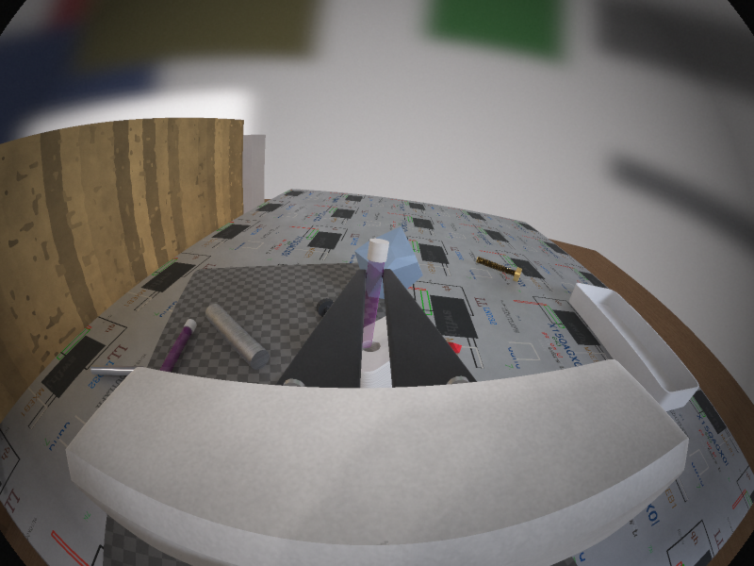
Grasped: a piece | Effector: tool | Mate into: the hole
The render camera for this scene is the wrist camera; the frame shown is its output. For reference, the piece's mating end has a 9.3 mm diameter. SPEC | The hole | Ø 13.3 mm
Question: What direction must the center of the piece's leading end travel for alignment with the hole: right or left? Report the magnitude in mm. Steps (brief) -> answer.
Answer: Leading end at [364, 344], hole at [370, 346]
Gap along the axis ≈ 7.3 mm
Pushed straight in, it lands at [364, 353]
Its miss has a component of 6.0 px left
Scale that way ≈ 1.45 px/mm
Offset = 6.0 / 1.45 = 4.1 mm
Answer: 4.1 mm right

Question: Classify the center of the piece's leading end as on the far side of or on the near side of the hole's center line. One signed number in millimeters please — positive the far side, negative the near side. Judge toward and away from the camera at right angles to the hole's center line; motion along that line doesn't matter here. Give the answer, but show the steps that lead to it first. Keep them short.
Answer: Leading end at [364, 344], hole at [370, 346]
Gap along the axis ≈ 7.3 mm
Pushed straight in, it lands at [364, 353]
Its miss has a component of 7.0 px to the near side
Scale that way ≈ 0.84 px/mm
Offset = 7.0 / 0.84 = 8.3 mm
Answer: -8.3

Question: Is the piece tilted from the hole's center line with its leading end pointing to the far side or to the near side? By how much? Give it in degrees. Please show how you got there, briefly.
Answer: Leading end at [364, 344]
50 mm back along its center line: [374, 274]
If it were straight, that would be at [362, 273]
The difference has a component of 0.4 px to the near side
At about 0.59 px/mm, that's 0.4 / 0.59 = 0.7 mm
Its rear end leans asin(0.7 / 50) = 1° that way, so its leading end points to the far side
Answer: 1 deg to the far side

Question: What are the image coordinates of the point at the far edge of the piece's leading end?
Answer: [364, 340]

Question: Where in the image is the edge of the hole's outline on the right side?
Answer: [380, 345]

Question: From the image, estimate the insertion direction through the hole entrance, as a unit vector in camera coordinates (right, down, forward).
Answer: [0.01, 0.93, 0.38]

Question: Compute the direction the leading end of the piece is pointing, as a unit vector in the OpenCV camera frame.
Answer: [-0.14, 0.91, 0.38]

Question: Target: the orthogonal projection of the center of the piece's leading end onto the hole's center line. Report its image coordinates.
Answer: [370, 337]
